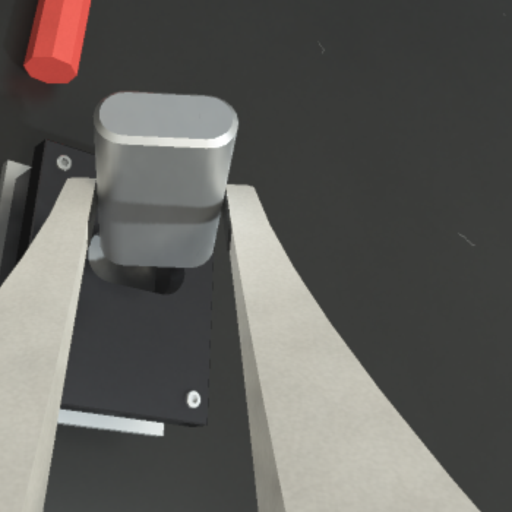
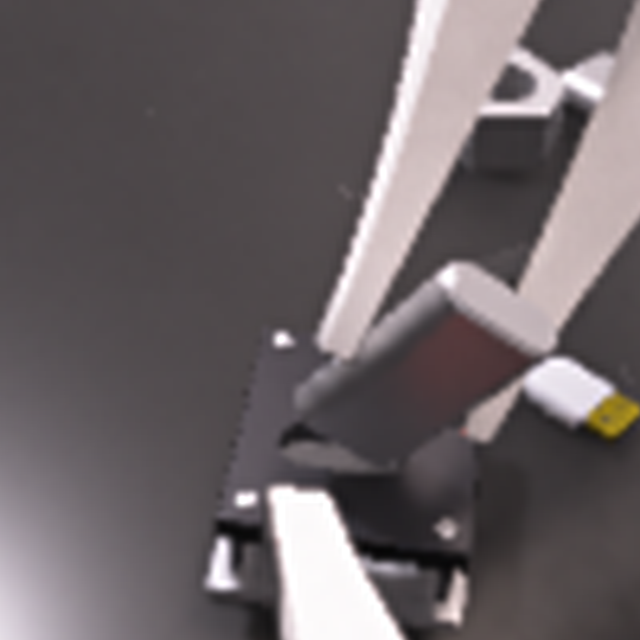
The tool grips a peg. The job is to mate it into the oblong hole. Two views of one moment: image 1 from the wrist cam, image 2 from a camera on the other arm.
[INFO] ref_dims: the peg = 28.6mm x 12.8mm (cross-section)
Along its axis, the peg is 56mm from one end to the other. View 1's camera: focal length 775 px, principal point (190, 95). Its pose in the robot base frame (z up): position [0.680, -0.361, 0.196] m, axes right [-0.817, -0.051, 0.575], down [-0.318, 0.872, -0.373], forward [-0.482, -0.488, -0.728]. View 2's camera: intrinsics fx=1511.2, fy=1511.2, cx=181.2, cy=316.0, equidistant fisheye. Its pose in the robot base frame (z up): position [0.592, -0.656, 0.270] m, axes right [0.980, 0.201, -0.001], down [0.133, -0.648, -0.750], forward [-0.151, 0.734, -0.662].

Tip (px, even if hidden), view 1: (157, 245)
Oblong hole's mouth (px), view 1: (138, 262)
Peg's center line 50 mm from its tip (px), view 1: (165, 131)
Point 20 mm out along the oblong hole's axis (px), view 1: (182, 244)
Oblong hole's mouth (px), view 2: (344, 447)
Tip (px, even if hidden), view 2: (346, 427)
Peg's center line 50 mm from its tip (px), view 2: (488, 321)
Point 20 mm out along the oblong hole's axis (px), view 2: (351, 383)
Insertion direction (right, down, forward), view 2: [0.00, 0.75, 0.66]
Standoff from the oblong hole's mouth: 9 mm
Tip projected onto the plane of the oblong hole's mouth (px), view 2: (343, 455)
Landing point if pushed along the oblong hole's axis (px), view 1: (138, 252)
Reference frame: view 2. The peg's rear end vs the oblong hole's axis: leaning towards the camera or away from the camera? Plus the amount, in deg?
Towards, 12 degrees
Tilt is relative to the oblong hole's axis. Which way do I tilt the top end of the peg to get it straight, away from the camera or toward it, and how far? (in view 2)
Away from the camera, 12 degrees
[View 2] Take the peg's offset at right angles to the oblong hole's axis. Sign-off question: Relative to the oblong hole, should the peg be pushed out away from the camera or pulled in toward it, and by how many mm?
Out away from the camera, 2 mm
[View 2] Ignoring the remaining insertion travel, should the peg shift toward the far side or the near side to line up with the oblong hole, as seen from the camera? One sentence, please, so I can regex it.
It should shift toward the far side.
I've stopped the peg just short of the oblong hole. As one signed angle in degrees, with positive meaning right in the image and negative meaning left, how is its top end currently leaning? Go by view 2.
31°
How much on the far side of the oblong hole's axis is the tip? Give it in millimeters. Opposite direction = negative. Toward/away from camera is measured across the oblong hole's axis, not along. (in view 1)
1
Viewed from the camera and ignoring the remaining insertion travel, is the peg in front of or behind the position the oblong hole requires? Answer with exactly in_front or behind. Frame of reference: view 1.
behind
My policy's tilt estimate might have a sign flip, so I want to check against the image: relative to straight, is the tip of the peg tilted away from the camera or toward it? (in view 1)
The tip is tilted away from the camera.
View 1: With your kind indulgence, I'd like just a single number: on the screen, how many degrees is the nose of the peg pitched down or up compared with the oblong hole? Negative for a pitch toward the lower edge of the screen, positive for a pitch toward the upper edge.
-23°
